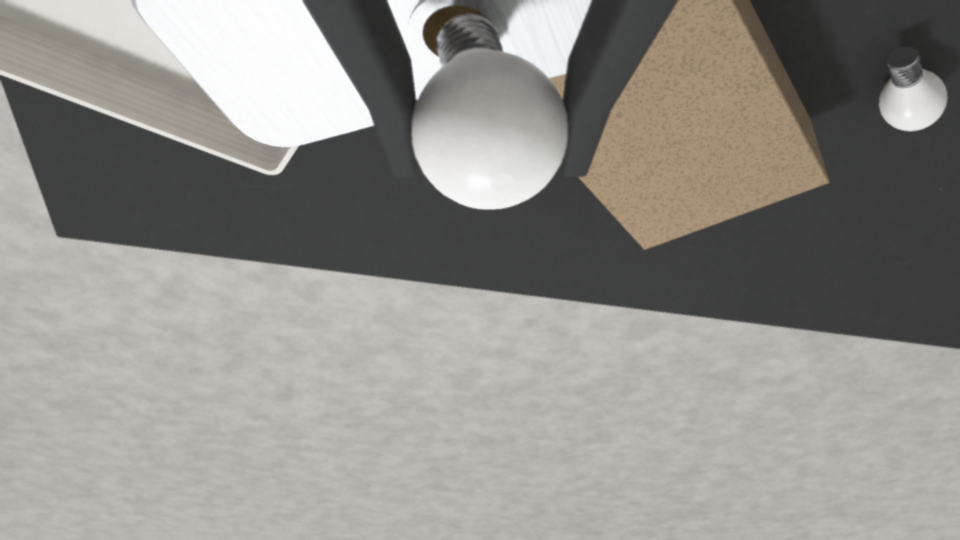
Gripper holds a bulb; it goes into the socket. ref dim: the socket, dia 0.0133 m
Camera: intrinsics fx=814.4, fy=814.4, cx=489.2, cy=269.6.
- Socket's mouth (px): (457, 34)
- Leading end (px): (467, 40)
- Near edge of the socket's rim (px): (458, 5)
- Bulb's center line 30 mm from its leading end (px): (492, 142)
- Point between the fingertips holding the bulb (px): (489, 147)
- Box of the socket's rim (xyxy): [422, 5, 493, 62]
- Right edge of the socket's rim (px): (493, 36)
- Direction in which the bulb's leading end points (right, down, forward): [-0.15, -0.74, 0.66]
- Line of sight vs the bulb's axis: 33 degrees
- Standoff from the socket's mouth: 1.3 mm
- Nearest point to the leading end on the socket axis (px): (457, 39)
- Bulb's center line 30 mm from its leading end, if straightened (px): (463, 161)
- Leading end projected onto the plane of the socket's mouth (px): (467, 36)

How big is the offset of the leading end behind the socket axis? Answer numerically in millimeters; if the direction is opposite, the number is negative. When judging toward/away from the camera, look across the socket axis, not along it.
0.2

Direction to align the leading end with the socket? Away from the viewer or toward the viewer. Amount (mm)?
Toward, 0.2 mm

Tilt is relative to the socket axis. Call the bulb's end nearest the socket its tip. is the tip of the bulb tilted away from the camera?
yes

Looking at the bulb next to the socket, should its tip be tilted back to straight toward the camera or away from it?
Its tip should be tilted back toward the camera.

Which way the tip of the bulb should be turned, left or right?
It should be turned to the right.

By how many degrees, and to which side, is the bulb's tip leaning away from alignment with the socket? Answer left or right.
9 degrees, left
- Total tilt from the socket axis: 12 degrees
